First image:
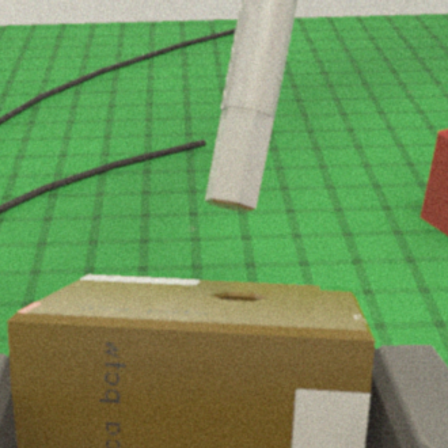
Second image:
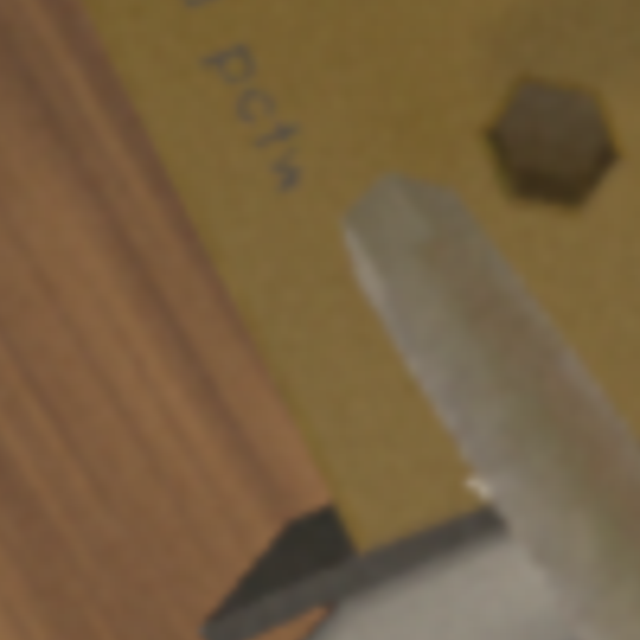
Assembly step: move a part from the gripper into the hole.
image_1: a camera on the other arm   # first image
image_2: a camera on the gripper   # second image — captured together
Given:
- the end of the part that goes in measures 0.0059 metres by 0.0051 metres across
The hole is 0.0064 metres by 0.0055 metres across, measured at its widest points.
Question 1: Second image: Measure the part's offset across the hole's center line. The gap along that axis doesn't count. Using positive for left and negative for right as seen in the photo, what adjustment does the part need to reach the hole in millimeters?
-6.7 mm
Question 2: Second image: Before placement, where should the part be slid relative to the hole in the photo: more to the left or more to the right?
It should be slid more to the right.
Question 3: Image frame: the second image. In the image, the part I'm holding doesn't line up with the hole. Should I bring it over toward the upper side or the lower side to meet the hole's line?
upper
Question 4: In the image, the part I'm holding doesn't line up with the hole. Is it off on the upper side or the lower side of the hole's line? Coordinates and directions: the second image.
lower
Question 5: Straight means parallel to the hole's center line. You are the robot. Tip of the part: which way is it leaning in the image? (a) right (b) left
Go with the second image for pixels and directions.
b
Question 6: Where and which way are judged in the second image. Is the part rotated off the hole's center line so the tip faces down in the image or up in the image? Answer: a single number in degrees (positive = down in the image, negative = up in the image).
-4
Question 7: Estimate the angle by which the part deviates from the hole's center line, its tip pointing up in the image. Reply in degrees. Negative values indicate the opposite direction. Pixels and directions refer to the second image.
4
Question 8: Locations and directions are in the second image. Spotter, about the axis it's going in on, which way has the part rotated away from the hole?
Clockwise
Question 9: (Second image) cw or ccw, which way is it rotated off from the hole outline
cw
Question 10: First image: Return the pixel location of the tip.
(229, 207)
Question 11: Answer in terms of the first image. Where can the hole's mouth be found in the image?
(239, 296)
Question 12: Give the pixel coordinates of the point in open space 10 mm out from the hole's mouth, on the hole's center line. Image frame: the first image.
(243, 213)
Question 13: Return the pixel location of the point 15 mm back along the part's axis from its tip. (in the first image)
(256, 67)
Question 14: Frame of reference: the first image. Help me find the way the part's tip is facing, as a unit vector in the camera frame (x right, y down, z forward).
[-0.19, 0.97, 0.15]
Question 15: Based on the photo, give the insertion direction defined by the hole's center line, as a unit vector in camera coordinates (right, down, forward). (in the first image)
[-0.03, 0.95, 0.32]
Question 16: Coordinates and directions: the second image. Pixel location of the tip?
(404, 233)
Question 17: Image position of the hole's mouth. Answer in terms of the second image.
(553, 148)
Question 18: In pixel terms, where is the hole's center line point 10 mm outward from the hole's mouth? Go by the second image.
(553, 197)
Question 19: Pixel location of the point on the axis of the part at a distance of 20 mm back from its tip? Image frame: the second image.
(505, 382)
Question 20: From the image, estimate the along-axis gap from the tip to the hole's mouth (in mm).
11.1
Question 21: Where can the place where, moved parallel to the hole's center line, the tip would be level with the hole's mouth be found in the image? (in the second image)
(412, 177)
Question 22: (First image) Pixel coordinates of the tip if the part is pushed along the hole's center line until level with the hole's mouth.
(226, 305)
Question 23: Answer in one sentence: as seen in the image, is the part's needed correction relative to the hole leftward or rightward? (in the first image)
Its needed correction is rightward.
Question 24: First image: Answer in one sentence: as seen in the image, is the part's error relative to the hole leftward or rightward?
Its error is leftward.
